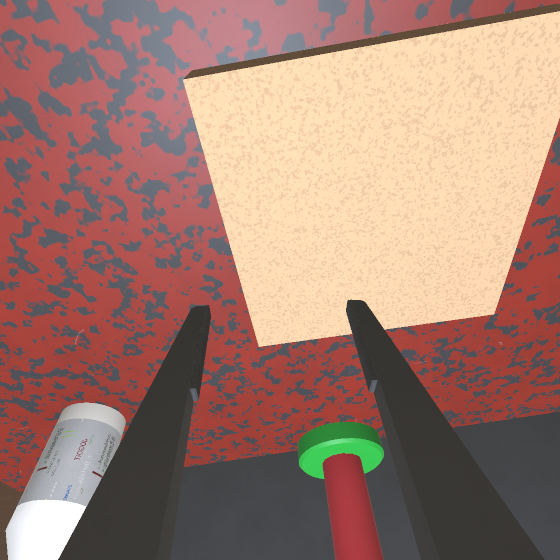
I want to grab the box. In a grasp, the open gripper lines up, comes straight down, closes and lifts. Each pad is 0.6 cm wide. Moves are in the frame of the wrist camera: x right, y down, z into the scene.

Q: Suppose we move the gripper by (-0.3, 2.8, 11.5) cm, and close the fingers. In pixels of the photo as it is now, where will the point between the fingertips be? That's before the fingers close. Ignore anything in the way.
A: (274, 334)

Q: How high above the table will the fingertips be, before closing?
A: 1.4 cm

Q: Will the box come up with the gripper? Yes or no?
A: No

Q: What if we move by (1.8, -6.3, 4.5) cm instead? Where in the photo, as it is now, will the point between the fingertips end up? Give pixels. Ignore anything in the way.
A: (314, 175)

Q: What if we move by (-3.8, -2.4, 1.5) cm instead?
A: (188, 247)

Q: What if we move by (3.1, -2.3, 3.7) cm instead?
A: (343, 253)

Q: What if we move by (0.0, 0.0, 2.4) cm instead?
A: (279, 303)
